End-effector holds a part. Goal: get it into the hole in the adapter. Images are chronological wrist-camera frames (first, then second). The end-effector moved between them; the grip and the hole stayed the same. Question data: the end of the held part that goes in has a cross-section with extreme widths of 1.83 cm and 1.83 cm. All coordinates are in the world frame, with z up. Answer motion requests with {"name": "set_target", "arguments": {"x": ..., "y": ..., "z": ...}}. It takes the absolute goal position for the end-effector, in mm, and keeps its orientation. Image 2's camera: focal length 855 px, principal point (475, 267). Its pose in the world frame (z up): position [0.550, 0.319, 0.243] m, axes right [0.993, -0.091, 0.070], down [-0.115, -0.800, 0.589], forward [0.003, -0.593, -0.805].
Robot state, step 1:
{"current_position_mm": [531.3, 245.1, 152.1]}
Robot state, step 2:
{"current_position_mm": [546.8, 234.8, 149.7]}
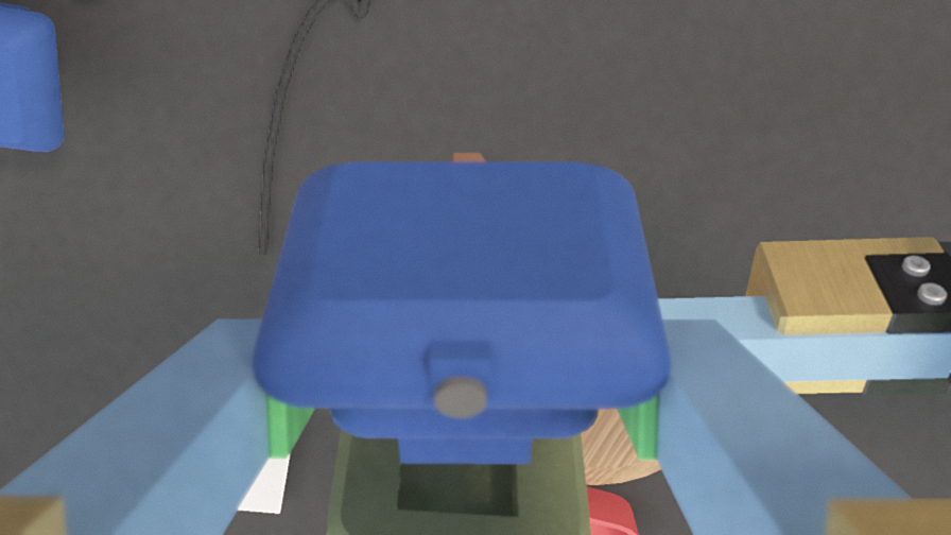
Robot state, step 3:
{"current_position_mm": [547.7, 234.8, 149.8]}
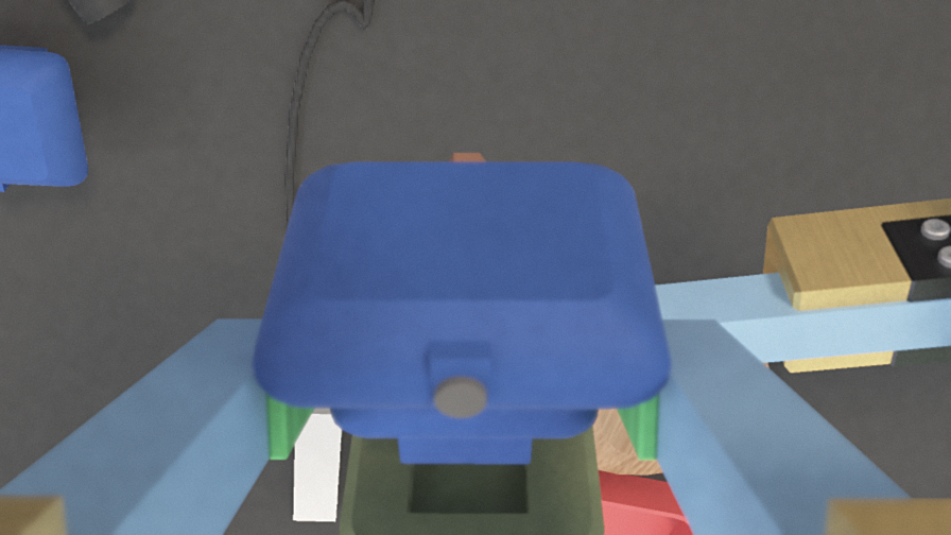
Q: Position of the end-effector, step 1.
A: [531.3, 245.1, 152.1]
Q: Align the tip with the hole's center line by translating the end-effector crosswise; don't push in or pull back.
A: {"name": "set_target", "arguments": {"x": 548.1, "y": 235.0, "z": 147.4}}
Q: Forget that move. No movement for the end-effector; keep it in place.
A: {"name": "set_target", "arguments": {"x": 547.7, "y": 234.8, "z": 149.8}}
